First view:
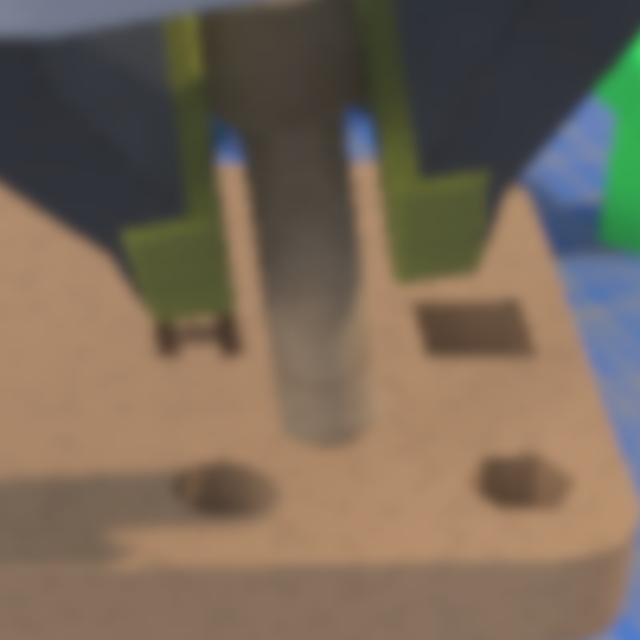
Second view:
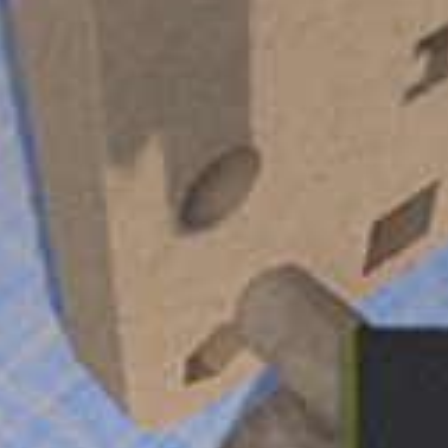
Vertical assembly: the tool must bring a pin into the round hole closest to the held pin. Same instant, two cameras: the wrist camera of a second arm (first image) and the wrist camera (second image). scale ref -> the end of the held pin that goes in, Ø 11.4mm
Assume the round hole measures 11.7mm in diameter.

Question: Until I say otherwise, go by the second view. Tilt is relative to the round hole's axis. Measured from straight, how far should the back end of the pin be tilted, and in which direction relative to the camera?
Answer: 9°, away from the camera
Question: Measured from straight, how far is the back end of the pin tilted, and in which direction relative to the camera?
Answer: 9°, toward the camera
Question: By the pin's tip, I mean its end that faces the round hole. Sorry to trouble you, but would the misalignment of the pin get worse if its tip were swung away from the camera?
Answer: Yes
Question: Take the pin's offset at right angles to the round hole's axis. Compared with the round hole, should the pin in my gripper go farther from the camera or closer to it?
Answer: It should go closer to the camera.
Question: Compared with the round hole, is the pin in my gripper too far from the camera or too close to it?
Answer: It's too far from the camera.
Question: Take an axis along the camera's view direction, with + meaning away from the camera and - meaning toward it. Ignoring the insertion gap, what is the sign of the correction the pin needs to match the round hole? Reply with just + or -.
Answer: -
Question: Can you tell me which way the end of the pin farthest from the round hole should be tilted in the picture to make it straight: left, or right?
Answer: Left
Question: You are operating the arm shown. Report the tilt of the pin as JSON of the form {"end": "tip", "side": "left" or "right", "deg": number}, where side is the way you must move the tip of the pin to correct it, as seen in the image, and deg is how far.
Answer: {"end": "tip", "side": "right", "deg": 6}
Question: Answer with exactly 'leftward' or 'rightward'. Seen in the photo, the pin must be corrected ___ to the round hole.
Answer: rightward
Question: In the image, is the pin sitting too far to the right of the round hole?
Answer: No
